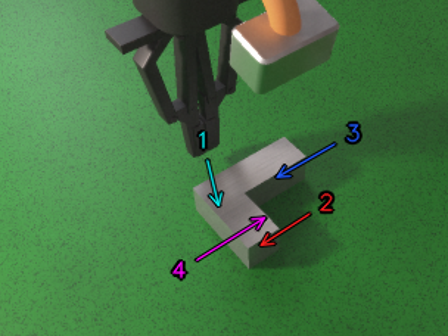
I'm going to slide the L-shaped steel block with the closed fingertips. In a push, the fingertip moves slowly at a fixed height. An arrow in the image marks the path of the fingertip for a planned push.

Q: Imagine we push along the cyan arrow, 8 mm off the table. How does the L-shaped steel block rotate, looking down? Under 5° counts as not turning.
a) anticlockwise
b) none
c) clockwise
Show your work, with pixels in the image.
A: The push goes from (207, 160) to (218, 205).
In the image, it goes mostly down.
The center of mass is at (249, 197). Projected to the push's height, it's at (250, 201).
The push's line passes left of the center of mass.
Pushing down, left of the center of mass, turns it counterclockwise.
Answer: a
